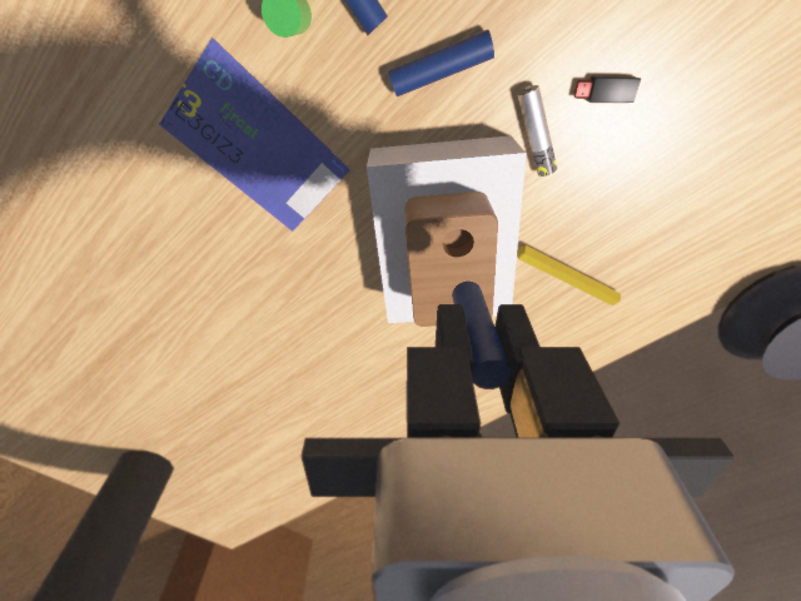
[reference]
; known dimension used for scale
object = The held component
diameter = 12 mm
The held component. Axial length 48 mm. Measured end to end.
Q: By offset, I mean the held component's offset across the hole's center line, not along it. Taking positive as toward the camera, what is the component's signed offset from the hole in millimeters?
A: -4.8 mm

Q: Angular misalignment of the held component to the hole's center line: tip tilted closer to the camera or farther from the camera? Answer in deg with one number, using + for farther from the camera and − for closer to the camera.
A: 4

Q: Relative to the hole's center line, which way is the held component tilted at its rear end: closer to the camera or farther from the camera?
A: closer

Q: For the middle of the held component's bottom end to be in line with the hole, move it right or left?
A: right
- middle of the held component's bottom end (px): (466, 294)
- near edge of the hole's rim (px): (455, 229)
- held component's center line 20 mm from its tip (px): (475, 322)
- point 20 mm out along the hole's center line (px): (463, 265)
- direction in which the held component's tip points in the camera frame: [-0.02, -0.53, 0.85]
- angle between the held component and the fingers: 4°
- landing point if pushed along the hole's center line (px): (457, 252)
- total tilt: 4°
